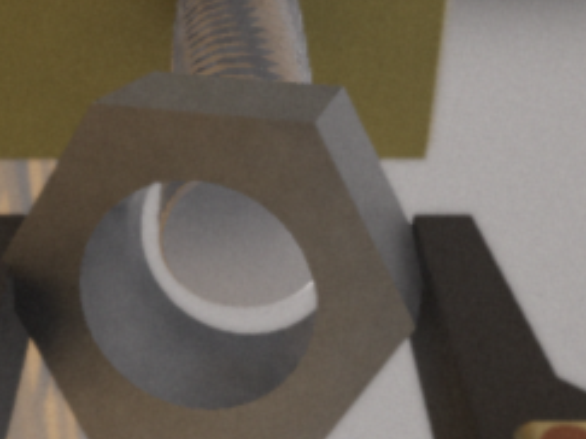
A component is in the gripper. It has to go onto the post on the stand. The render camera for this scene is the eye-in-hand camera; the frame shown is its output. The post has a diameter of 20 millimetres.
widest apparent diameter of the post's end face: 167 px
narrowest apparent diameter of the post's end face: 135 px
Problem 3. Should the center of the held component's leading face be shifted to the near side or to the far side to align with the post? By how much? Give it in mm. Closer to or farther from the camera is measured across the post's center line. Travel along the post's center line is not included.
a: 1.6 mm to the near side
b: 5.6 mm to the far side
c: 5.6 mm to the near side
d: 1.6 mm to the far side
b
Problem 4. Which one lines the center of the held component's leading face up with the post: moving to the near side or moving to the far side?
far side
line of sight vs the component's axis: 22°
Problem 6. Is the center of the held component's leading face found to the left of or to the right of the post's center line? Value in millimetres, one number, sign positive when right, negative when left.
-0.6
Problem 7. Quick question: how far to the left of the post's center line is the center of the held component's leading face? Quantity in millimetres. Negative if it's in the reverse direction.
0.6
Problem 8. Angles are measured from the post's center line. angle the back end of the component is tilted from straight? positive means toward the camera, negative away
+17°
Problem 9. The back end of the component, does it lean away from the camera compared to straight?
No
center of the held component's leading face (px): (240, 236)
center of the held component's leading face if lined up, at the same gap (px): (247, 281)
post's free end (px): (246, 242)
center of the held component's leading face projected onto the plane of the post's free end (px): (239, 200)
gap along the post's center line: 6.8 mm
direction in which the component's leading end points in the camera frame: [0.25, -0.28, 0.93]
